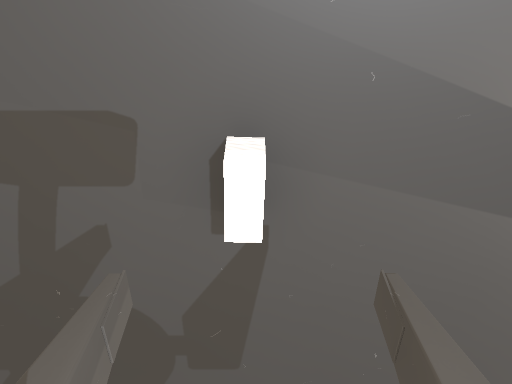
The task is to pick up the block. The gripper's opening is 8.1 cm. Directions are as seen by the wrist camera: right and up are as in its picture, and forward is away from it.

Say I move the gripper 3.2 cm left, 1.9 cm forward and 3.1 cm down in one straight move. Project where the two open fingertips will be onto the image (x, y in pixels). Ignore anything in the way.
(57, 360) and (275, 359)

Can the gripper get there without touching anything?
Yes
